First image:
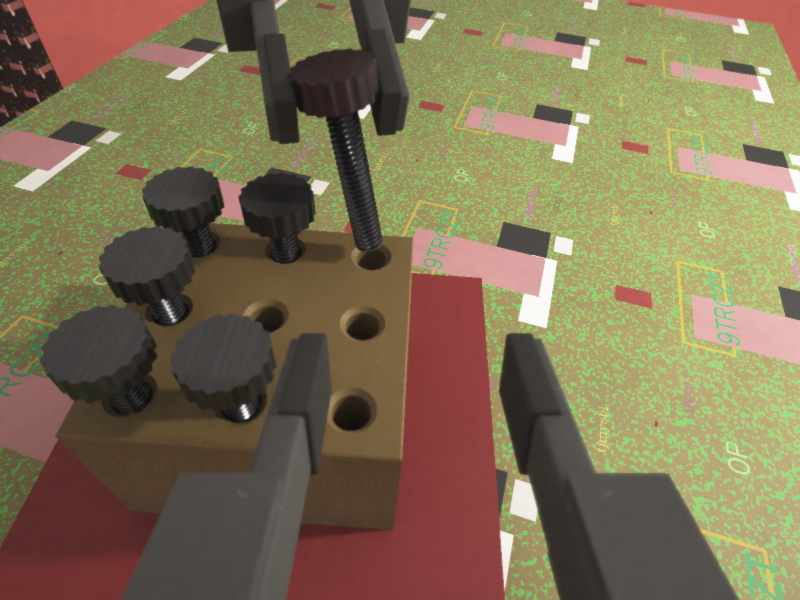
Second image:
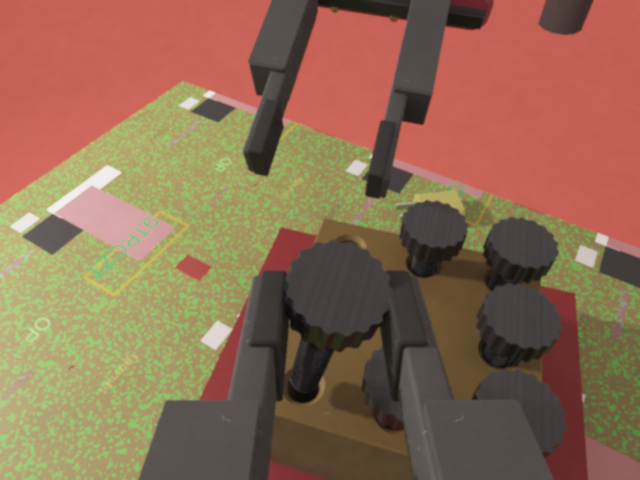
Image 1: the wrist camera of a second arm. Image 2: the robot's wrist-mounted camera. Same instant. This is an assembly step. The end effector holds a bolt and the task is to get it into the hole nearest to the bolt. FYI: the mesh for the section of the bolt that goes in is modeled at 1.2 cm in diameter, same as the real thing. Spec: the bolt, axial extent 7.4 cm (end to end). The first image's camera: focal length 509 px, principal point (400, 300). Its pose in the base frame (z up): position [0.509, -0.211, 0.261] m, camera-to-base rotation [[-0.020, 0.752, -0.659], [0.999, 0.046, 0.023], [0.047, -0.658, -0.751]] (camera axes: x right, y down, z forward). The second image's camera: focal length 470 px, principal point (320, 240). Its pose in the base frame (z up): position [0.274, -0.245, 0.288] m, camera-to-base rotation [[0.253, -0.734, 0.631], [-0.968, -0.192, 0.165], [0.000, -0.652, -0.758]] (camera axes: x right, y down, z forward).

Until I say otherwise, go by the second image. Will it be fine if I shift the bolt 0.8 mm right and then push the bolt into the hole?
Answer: Not yet. That move goes the wrong way. Swing the bolt's tail end 8° left and 6° to the far side, pivoting on its tip. Move the bolt 0.8 mm left. Then guide it straight in.
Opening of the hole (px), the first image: (371, 255)
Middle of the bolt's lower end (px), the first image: (369, 243)
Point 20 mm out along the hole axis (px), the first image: (371, 220)
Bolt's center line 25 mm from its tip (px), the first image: (358, 194)
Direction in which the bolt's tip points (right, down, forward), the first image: [0.12, 0.69, 0.71]
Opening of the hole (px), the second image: (303, 384)
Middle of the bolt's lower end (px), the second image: (304, 378)
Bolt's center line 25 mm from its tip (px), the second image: (313, 354)
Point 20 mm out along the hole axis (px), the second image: (301, 362)
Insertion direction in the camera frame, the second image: [0.00, 0.65, 0.76]
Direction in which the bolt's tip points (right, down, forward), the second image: [-0.15, 0.57, 0.81]
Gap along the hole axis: 6.9 mm
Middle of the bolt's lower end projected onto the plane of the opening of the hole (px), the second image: (305, 385)
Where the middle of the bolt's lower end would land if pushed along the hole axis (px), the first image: (369, 255)
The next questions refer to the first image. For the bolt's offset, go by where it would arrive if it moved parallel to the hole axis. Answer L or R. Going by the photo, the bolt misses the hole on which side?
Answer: L
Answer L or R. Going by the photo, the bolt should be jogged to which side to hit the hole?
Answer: R
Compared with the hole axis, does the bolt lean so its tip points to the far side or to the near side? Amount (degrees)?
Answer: Near side, 4°
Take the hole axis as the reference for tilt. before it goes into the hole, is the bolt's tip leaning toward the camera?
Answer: yes
